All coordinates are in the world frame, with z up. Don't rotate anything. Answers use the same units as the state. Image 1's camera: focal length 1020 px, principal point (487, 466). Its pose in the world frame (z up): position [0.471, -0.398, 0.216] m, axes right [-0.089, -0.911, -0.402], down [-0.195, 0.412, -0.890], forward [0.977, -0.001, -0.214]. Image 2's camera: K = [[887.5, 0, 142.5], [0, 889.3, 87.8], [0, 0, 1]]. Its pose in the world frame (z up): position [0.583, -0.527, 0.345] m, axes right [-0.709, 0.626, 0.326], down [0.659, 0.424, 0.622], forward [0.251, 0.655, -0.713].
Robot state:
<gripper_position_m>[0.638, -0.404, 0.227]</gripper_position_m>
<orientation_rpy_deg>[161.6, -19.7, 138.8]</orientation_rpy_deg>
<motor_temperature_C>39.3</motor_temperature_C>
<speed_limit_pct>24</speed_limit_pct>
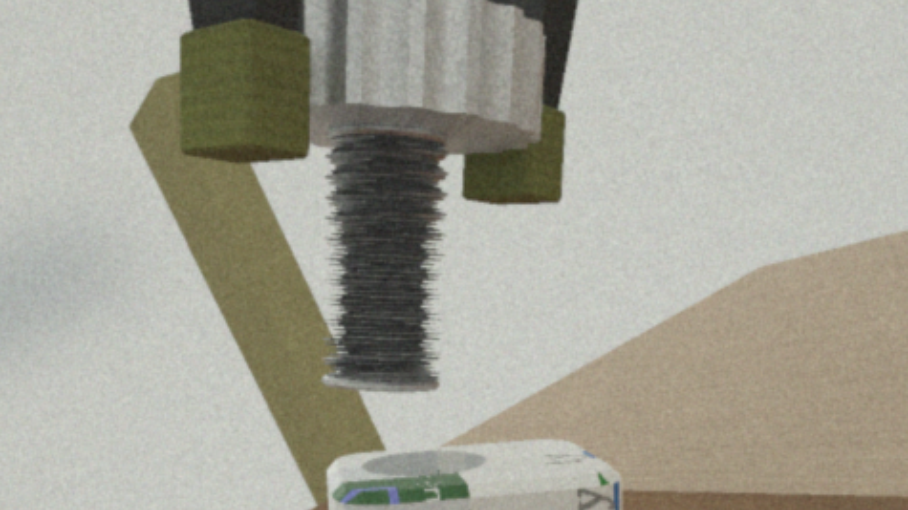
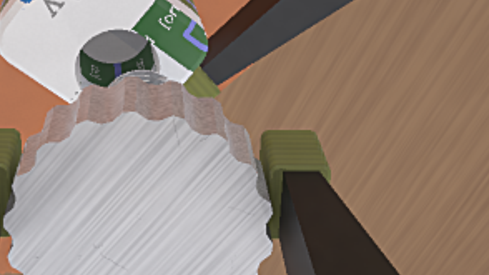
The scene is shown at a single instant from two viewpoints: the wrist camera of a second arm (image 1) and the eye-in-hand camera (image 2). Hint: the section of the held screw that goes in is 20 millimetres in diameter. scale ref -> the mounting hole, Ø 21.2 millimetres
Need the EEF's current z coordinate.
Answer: 0.227 m
